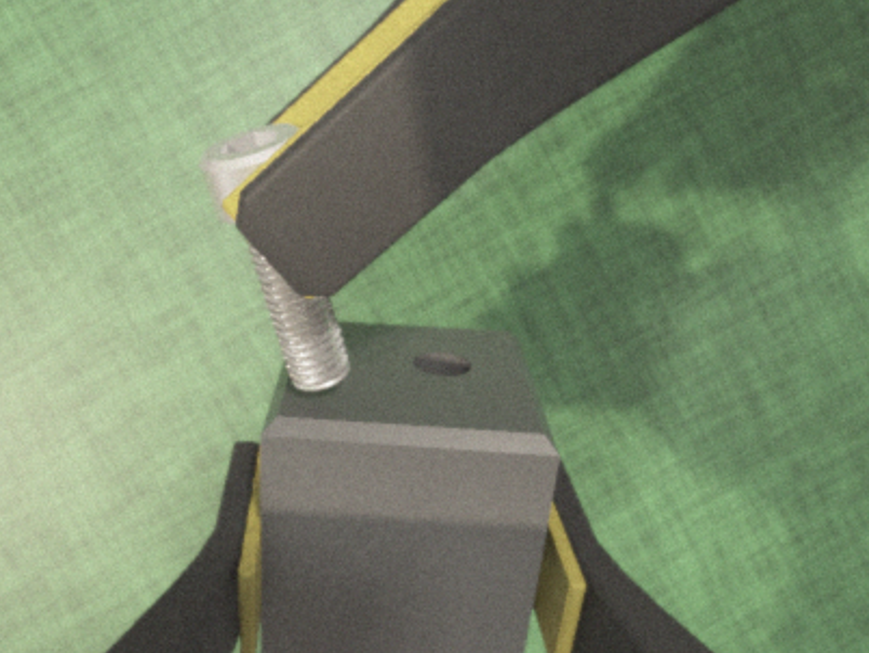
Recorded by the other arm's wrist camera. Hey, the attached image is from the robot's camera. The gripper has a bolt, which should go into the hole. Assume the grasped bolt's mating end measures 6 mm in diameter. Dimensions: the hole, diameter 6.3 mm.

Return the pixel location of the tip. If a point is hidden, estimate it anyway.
(321, 374)

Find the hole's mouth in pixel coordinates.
(442, 364)

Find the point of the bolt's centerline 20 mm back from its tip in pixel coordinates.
(261, 179)

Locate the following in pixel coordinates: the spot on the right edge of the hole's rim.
(471, 366)

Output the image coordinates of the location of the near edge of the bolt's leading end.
(319, 390)

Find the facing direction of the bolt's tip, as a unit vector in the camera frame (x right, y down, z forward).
[0.25, 0.81, 0.53]

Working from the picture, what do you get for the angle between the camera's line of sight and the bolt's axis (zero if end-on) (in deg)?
60°

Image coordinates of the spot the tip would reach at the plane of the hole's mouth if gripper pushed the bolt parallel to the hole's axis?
(320, 394)

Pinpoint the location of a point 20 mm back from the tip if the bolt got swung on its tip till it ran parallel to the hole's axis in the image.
(328, 164)

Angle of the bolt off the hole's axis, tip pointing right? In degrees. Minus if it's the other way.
16

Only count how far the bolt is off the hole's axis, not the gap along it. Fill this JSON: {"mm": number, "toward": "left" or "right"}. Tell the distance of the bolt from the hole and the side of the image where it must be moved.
{"mm": 12.2, "toward": "right"}

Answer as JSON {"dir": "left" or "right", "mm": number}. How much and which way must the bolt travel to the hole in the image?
{"dir": "right", "mm": 12.2}

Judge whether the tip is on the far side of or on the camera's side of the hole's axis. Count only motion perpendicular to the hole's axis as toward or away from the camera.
camera's side

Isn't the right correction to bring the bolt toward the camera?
No

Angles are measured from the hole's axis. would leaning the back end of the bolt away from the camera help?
yes

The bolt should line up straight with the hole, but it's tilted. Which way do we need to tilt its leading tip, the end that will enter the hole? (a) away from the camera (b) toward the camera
b
